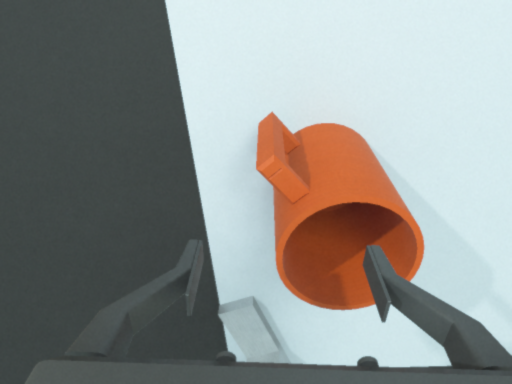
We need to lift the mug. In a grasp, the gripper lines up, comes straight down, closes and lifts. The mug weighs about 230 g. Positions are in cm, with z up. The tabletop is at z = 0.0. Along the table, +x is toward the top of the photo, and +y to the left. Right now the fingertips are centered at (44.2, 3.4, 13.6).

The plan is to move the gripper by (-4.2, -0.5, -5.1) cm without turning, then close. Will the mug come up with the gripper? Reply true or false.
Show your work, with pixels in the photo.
Open fingertips: (229, 252) and (340, 255)
Their height above the table: 8.5 cm
Way in: clear.
The fingers overlap it by 1.6 cm from their tips.
Width at the pads: 0.6 cm
Once gripped, the pads press on it about 10° from head-on.
Weight: about 230 g
Center of mass: (326, 195), 3.4 cm horizontally from the middle of where it's gripped
The pads can hold that.
Answer: true

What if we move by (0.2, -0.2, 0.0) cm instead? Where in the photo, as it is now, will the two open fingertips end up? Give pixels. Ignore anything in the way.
(208, 245) and (370, 250)

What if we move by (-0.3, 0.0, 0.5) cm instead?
(201, 264) and (366, 269)

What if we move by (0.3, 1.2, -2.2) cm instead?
(183, 213) and (327, 217)
